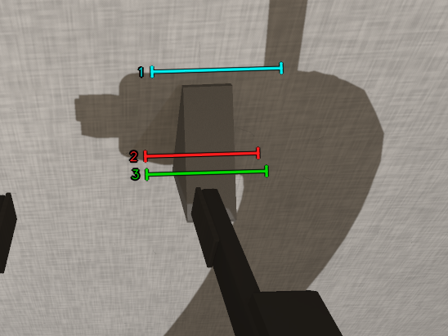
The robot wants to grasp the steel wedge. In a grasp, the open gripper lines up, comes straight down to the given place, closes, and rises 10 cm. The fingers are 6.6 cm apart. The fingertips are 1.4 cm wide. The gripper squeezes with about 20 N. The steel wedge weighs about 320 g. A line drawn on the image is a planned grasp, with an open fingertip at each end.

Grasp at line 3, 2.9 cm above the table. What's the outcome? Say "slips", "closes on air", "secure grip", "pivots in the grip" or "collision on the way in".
secure grip
